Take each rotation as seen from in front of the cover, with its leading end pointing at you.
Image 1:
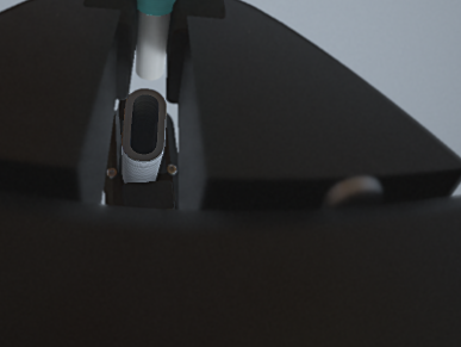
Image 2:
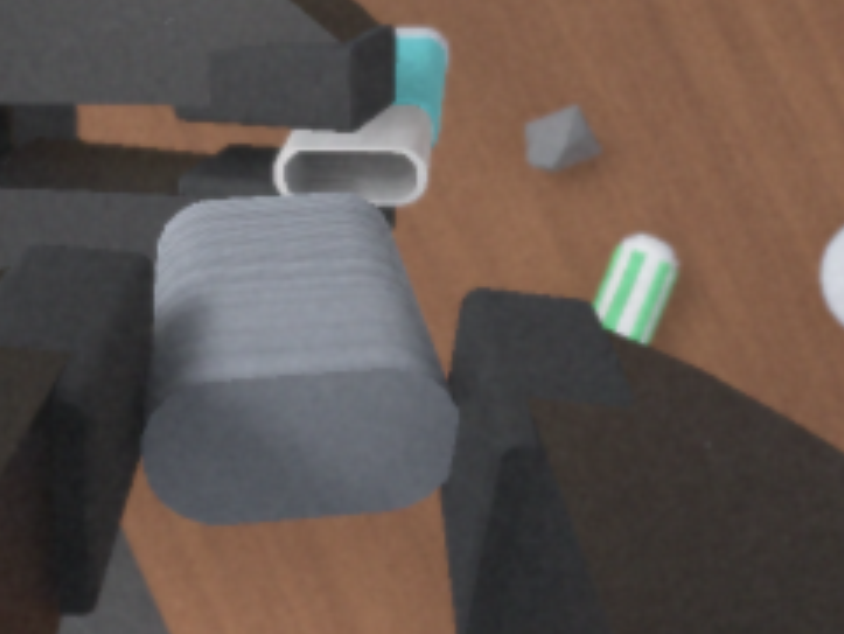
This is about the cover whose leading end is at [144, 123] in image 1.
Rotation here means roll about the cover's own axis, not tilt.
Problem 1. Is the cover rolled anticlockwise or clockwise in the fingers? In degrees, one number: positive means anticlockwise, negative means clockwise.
-7.5

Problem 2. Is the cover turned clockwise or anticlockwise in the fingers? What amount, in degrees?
7.5 degrees clockwise
